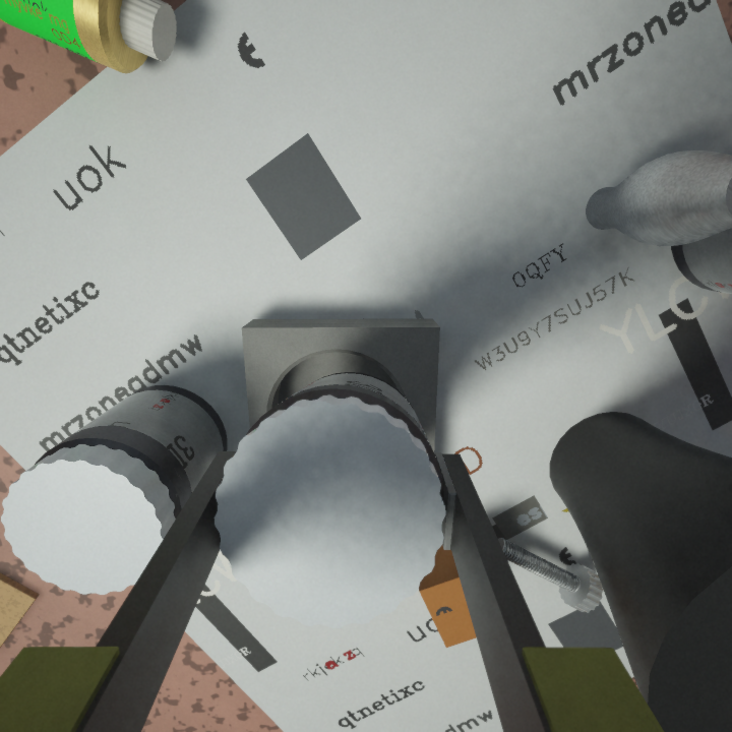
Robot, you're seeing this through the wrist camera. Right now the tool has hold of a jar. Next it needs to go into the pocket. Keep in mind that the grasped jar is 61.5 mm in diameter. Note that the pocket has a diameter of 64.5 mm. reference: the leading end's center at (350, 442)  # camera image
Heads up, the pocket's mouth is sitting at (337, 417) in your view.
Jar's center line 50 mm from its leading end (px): (339, 480)
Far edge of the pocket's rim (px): (332, 476)
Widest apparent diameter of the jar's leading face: 133 px
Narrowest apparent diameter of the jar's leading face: 130 px
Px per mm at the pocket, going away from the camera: 1.9
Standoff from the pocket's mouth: 24.3 mm
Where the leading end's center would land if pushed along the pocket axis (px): (351, 420)
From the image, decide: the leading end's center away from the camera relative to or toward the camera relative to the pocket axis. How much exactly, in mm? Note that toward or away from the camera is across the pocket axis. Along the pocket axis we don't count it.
Away, 0.6 mm
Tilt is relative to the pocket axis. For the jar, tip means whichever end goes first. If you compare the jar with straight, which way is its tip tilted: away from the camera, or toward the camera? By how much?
Away from the camera, 12 degrees
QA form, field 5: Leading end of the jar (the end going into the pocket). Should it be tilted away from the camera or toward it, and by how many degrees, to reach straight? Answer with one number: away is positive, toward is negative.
-12°
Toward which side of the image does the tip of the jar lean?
Right
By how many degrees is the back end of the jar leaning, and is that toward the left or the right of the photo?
4°, toward the left.
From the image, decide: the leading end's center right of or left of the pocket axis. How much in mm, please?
Right, 6.9 mm
